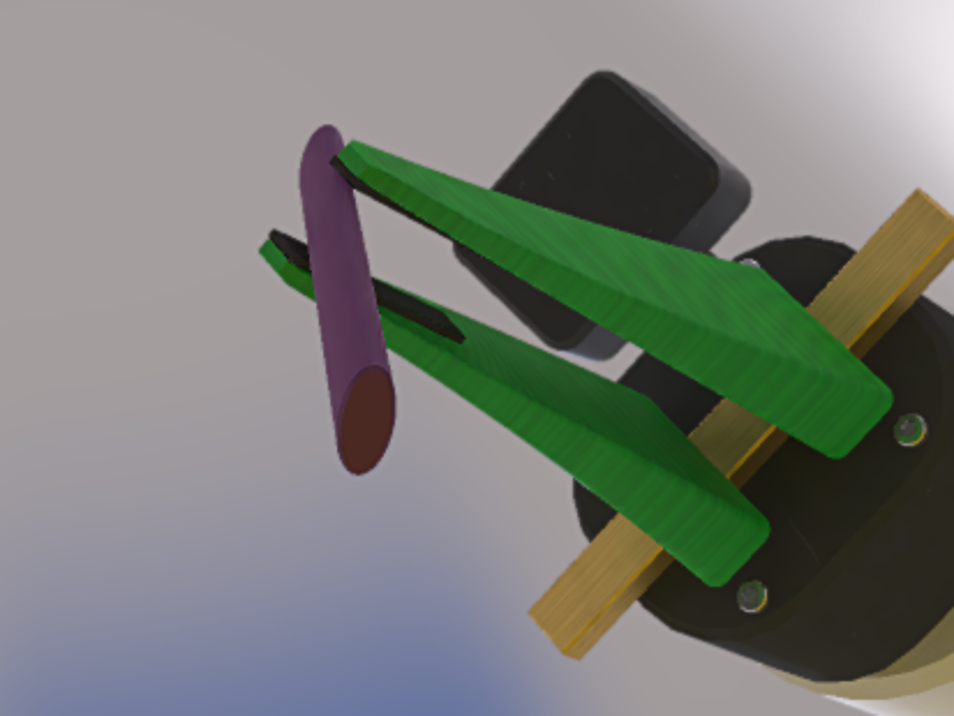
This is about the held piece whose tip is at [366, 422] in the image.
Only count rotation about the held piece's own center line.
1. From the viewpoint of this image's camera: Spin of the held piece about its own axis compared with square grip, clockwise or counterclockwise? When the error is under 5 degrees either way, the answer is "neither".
counterclockwise
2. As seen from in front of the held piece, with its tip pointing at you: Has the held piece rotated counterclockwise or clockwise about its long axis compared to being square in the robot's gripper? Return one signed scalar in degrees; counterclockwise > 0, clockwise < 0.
31
